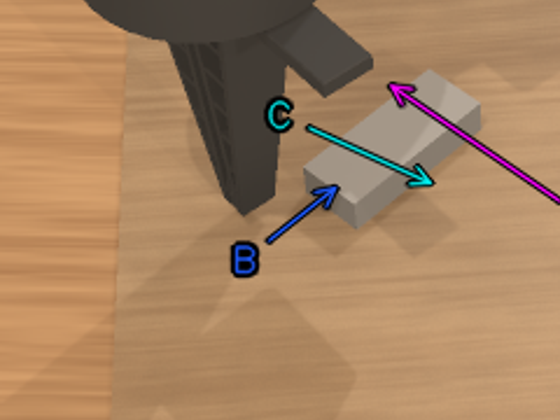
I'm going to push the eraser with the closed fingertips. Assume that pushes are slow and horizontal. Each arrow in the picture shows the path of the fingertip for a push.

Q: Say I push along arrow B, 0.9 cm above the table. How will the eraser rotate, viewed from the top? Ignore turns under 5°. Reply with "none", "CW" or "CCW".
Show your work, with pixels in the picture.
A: The push goes from (268, 240) to (335, 188).
In the picture, it goes mostly right.
The center of mass is at (393, 147). Projected to the push's height, it's at (393, 142).
The push's line passes through the center of mass.
Pushing right, through the center of mass, slides it with almost no turn.
Answer: none
